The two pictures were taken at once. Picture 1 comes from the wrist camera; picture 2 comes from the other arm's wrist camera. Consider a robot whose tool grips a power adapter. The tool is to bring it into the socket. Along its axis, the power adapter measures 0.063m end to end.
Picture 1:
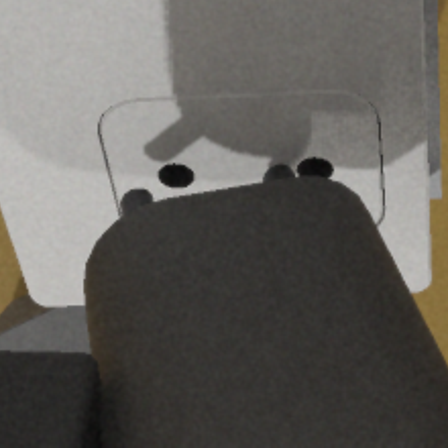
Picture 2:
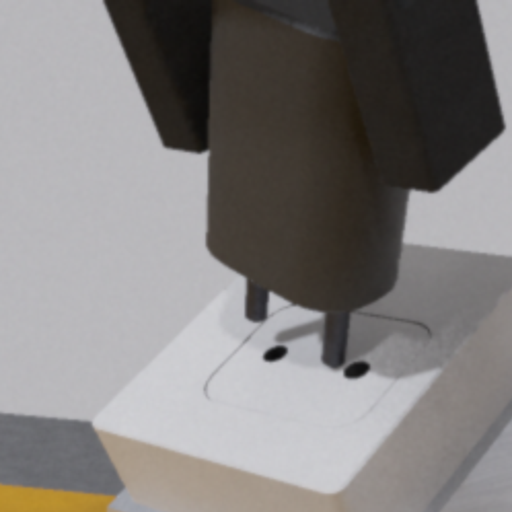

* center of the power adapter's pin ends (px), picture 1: (208, 187)
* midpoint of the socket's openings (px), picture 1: (245, 173)
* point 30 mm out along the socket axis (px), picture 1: (228, 377)
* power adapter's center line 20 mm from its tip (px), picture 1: (238, 285)
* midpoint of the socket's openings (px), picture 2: (315, 361)
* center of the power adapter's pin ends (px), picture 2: (293, 339)
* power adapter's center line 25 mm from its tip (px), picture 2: (303, 217)
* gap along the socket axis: 3.3 mm
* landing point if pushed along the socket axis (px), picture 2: (299, 353)
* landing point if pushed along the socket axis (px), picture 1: (210, 168)
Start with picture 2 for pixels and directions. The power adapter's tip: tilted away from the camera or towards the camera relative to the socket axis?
away
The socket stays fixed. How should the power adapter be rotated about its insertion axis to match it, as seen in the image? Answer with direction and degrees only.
counterclockwise 5.5 degrees
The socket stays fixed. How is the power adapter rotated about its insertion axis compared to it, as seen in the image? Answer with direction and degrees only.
clockwise 5.5 degrees
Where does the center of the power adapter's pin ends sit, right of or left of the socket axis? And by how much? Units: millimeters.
2.2 mm left
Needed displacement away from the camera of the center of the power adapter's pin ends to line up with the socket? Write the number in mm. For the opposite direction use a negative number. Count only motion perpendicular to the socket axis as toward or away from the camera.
-4.3
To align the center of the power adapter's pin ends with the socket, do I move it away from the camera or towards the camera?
towards
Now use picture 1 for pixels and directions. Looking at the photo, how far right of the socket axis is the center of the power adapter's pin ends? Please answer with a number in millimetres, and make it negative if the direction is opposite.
-4.8
